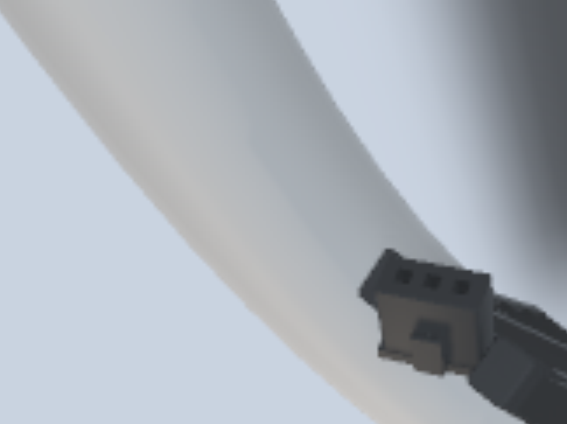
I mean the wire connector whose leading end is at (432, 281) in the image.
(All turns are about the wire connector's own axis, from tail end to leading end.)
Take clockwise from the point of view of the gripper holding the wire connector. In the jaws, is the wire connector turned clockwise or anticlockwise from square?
clockwise
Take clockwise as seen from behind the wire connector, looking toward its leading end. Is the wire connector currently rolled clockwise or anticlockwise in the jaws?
clockwise
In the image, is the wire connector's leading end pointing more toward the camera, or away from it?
toward
